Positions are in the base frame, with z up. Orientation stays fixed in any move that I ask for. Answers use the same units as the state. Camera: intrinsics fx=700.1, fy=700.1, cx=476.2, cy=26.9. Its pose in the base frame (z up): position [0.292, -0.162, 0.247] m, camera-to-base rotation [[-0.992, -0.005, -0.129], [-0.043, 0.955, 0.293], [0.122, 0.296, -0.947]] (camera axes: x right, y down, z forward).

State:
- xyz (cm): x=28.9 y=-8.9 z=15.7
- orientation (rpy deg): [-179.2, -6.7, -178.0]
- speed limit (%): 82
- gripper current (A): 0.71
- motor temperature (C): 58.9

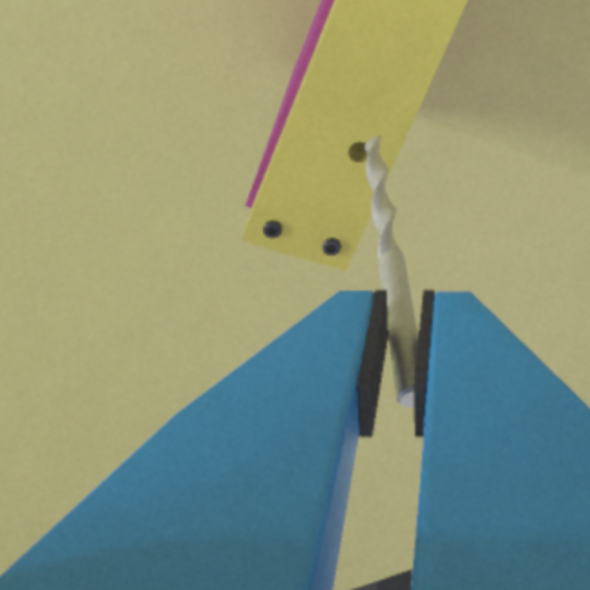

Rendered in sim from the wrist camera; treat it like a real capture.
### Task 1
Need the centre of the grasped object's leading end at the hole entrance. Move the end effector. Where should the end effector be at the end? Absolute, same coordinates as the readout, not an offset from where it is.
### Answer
x=29.2 y=-8.4 z=15.3
